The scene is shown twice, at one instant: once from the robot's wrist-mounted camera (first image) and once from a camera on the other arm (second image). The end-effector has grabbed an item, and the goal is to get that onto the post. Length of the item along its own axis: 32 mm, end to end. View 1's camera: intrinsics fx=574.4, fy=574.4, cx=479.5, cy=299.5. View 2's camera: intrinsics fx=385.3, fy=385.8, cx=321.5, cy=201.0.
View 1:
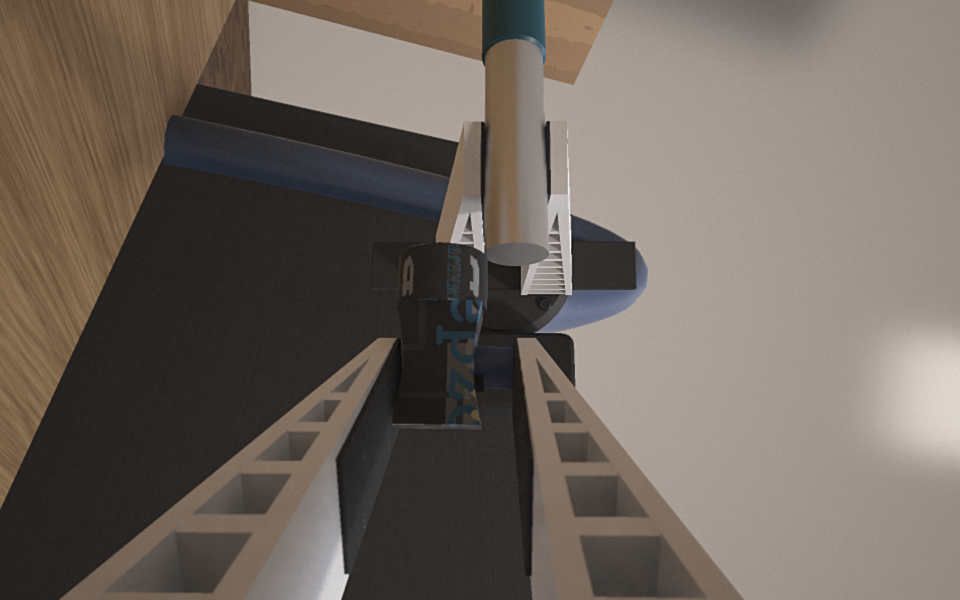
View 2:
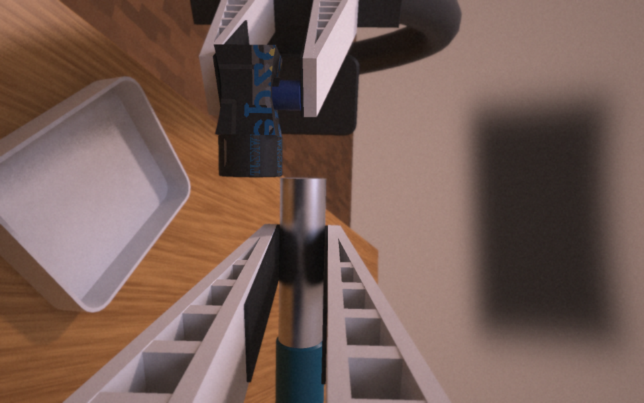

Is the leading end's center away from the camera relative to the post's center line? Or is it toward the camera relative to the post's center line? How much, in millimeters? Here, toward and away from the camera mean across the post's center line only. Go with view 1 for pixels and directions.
away, 0.9 mm

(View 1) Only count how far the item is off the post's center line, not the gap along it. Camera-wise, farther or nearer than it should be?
Farther

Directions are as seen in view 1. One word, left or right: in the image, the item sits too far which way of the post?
left

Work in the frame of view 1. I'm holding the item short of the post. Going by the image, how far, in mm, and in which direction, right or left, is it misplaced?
14.0 mm, left

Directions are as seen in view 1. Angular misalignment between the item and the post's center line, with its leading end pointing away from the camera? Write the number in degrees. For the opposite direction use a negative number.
-1

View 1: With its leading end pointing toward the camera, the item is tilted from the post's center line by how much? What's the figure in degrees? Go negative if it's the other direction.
1
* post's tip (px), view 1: (516, 254)
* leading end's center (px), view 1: (443, 257)
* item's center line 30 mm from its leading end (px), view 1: (439, 416)
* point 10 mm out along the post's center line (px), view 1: (517, 305)
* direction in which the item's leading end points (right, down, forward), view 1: [0.01, -0.96, 0.27]
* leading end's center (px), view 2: (251, 176)
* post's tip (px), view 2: (303, 178)
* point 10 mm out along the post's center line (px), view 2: (303, 140)
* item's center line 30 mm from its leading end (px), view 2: (250, 60)
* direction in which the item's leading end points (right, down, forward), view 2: [-0.01, 0.99, 0.11]
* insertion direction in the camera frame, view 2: [-0.02, 1.00, 0.09]
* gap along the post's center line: 0.3 mm
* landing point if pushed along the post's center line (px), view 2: (251, 177)
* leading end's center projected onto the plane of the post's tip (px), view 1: (443, 256)
